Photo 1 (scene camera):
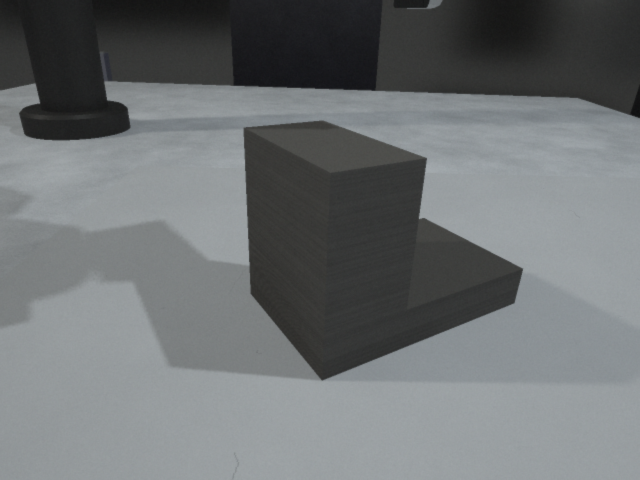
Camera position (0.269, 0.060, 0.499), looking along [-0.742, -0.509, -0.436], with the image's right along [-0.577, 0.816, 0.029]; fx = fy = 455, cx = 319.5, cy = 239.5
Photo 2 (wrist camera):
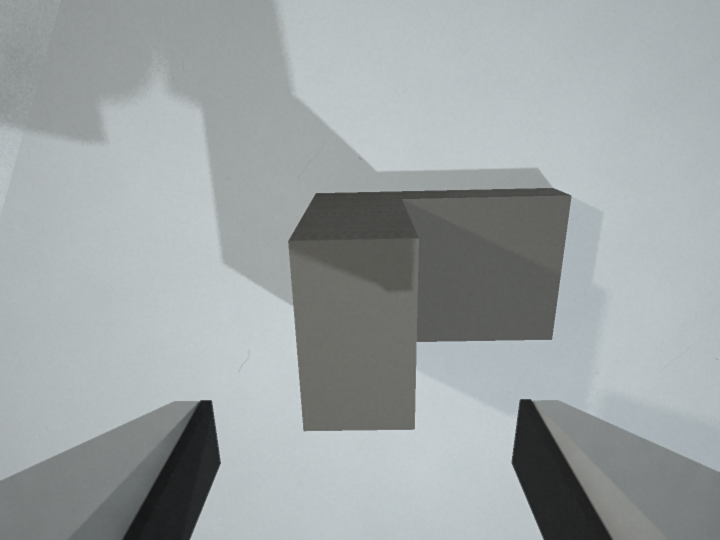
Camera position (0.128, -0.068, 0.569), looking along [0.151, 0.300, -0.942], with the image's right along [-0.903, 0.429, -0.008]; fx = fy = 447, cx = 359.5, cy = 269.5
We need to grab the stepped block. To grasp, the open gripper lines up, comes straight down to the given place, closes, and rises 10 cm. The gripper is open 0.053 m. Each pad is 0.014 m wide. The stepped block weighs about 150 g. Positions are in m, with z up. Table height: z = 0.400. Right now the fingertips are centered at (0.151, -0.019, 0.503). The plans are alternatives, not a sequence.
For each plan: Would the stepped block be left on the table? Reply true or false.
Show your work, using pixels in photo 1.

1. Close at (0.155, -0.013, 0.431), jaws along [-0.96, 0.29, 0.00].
Open fingertips: (265, 271) and (389, 229)
Their height above the table: 0.031 m
Way in: clear.
The fingers overlap it by 0.035 m from their tips.
Width at the pads: 0.032 m
Once gripped, the pads press on it about 5° from head-on.
Weight: about 150 g
Center of mass: (354, 250), 0.015 m horizontally from the middle of where it's gripped
The pads can hold that.
Answer: false

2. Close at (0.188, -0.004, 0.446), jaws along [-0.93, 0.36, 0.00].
Open fingertips: (190, 279) and (373, 229)
Their height above the table: 0.046 m
Way in: a finger hits the stepped block at (391, 164).
Answer: true

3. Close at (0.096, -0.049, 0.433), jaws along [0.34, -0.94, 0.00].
Open fingertips: (285, 172) and (396, 184)
Their height above the table: 0.033 m
Way in: clear.
Between the pads: nothing. They close 0.028 m to the side of it.
Answer: true
